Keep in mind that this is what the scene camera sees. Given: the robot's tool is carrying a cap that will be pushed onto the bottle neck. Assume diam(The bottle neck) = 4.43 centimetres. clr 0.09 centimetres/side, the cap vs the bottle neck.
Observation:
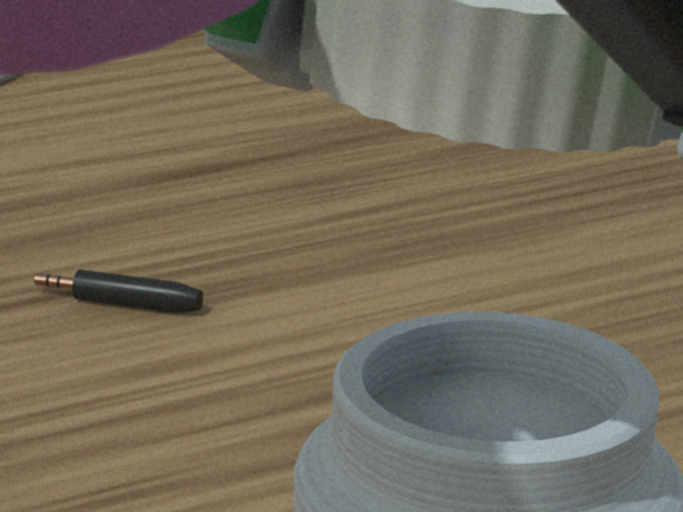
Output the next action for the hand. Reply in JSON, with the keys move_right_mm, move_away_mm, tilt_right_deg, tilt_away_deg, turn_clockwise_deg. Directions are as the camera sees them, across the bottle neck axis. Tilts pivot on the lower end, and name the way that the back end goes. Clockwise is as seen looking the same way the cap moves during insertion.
{"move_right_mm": 1.1, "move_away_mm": 3.5, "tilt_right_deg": -5, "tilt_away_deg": 2, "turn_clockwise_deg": 0}
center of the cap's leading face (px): [504, 75]
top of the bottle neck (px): [493, 376]
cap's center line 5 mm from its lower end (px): [511, 35]
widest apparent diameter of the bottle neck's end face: 314 px
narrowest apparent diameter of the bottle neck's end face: 140 px
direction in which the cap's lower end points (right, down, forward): [-0.05, 0.86, 0.51]
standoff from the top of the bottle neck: 43.5 mm
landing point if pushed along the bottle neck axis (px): [484, 387]
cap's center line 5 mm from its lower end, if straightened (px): [507, 35]
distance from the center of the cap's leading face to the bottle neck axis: 3.7 mm
